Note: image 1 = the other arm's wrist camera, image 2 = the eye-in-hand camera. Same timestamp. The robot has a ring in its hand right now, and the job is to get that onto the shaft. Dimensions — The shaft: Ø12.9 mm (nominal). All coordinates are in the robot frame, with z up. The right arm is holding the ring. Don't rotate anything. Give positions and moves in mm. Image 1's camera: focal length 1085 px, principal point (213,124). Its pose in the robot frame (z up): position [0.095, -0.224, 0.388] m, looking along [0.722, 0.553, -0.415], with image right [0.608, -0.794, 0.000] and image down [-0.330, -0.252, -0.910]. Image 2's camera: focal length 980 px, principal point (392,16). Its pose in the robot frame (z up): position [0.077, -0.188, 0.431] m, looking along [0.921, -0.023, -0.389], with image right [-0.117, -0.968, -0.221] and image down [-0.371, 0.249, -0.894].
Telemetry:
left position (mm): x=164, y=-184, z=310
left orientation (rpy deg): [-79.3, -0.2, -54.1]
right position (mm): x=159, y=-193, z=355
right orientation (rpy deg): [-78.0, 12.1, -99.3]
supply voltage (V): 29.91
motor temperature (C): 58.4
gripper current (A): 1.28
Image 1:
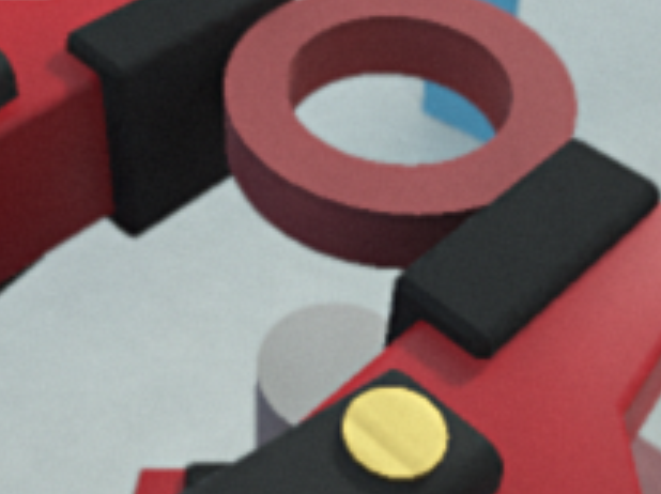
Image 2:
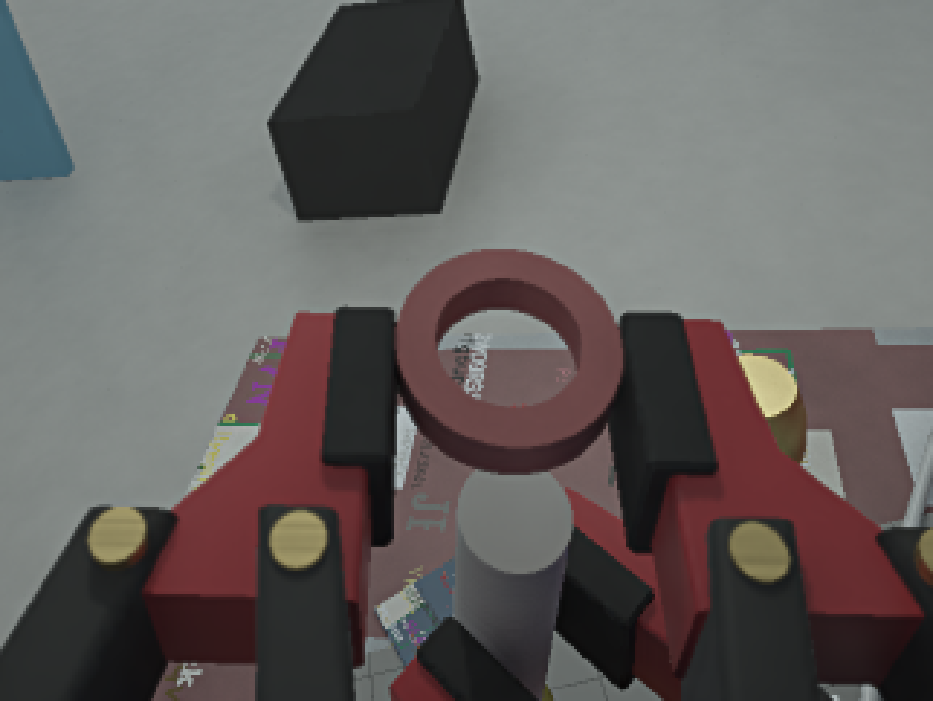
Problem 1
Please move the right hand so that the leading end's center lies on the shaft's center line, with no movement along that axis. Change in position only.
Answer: x=-5, y=-1, z=-1
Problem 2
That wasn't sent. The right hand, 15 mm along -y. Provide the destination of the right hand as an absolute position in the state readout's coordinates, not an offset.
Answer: x=159, y=-208, z=355
